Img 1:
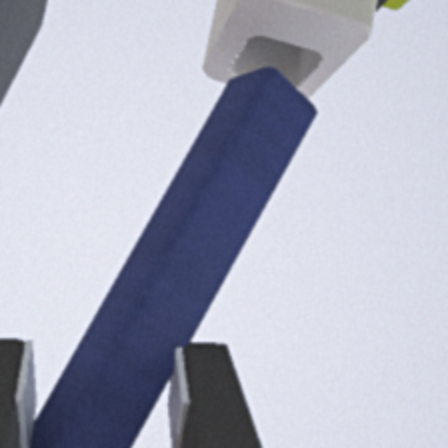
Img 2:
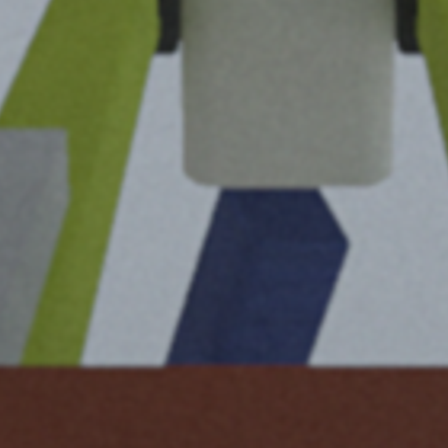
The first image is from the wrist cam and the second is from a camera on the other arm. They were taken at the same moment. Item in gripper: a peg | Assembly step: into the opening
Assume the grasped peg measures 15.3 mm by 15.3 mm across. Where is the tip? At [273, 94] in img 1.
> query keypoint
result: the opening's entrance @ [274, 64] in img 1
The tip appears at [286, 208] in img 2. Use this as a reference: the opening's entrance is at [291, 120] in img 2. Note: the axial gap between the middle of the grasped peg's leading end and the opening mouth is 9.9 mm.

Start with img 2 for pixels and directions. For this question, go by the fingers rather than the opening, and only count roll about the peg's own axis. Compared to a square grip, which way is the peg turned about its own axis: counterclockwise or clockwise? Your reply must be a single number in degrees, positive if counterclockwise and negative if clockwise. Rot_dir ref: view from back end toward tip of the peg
-27
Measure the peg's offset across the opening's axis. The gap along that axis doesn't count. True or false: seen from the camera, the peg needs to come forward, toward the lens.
False
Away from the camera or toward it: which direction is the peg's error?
Toward the camera.
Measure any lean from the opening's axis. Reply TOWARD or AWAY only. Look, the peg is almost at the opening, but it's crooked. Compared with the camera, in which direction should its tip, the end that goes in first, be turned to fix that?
AWAY
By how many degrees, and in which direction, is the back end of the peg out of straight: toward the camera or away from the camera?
5°, away from the camera
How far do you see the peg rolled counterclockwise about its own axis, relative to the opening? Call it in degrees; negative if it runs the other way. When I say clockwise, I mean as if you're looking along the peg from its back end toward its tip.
-21
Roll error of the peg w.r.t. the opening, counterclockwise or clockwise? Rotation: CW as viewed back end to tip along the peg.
clockwise
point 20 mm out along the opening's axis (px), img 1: [257, 152]
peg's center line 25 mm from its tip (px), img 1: [214, 199]
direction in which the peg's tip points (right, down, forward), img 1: [0.49, -0.87, 0.07]
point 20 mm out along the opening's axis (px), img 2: [291, 255]
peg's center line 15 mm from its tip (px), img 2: [255, 301]
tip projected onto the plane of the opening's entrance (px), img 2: [286, 139]
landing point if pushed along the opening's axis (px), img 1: [282, 49]
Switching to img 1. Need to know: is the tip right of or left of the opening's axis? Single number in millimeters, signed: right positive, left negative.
1
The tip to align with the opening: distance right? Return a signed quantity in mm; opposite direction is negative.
-1
